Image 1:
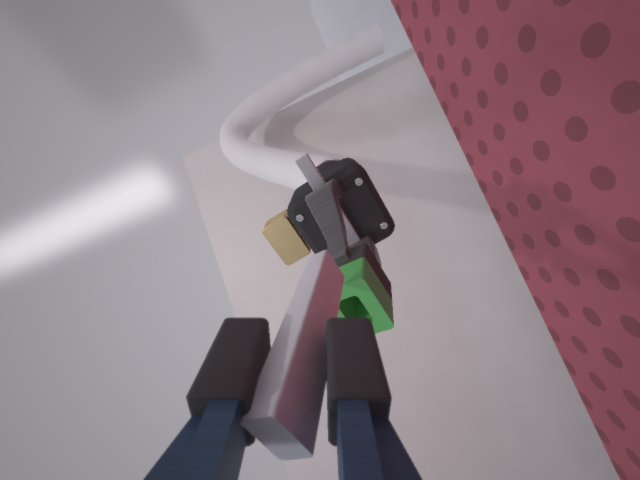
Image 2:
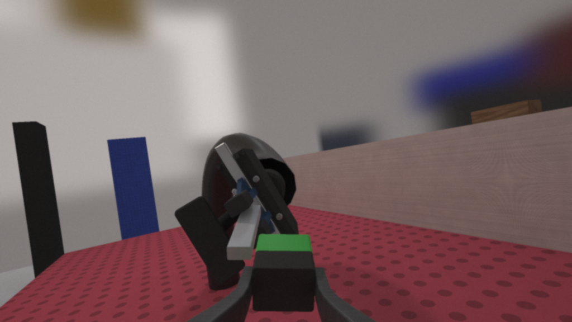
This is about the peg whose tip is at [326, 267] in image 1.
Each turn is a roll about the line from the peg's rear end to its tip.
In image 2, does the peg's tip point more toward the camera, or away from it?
Toward

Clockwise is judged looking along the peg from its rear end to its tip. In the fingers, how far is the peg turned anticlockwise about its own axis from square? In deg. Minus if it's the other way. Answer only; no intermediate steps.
32
